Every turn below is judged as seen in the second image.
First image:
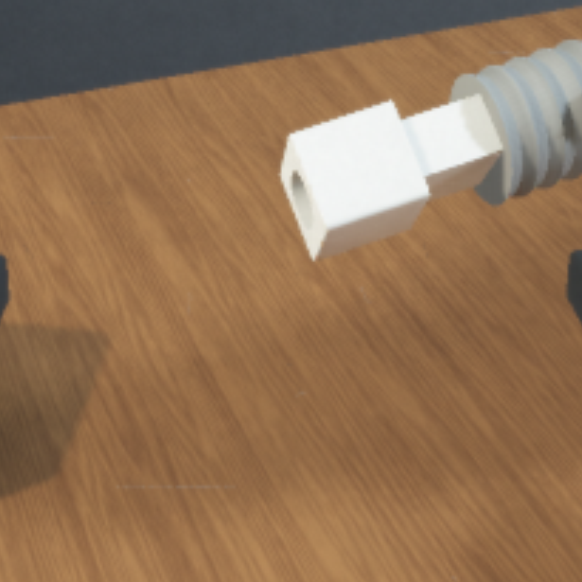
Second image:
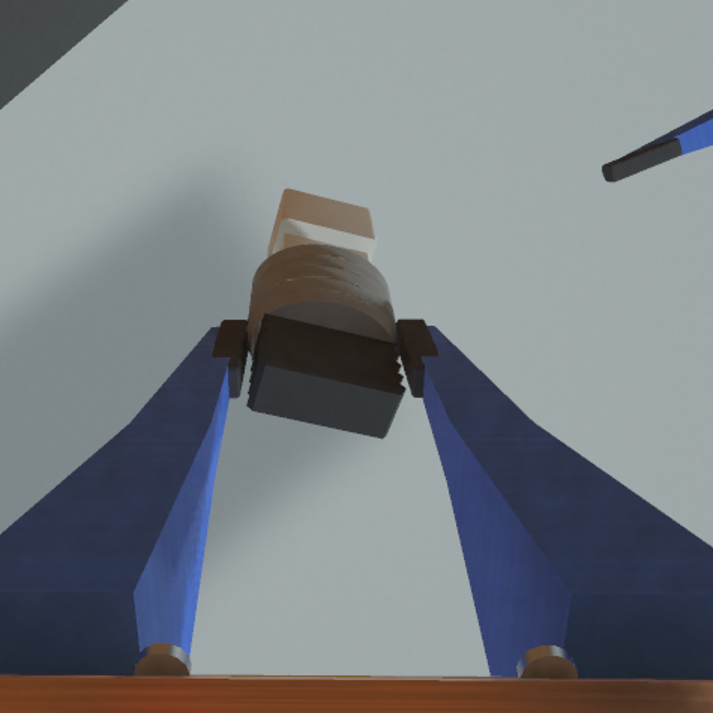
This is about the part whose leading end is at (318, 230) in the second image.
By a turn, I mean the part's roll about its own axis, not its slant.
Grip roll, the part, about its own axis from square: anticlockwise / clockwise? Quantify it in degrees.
clockwise, 15°
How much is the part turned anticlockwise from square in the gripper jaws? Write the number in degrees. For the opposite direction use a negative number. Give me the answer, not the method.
-15
